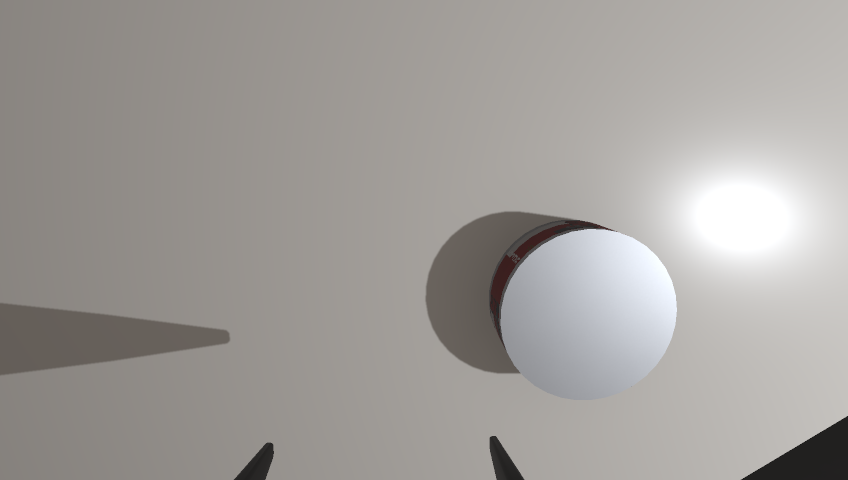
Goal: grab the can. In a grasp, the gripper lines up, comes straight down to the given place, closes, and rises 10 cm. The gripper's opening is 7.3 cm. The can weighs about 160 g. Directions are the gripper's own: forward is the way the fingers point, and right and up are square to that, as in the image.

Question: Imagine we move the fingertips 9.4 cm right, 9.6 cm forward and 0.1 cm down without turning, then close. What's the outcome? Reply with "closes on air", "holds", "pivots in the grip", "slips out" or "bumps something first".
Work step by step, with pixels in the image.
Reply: Open fingertips: (500, 341) and (636, 338)
Their height above the table: 1.0 cm
Way in: a finger hits the can at (661, 352).
Answer: bumps something first

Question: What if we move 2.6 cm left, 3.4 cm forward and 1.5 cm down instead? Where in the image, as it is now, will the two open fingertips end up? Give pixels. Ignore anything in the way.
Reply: (232, 436) and (412, 431)

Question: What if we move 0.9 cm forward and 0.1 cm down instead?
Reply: (280, 436) and (485, 430)

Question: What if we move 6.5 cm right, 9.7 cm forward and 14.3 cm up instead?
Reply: (444, 57) and (594, 56)
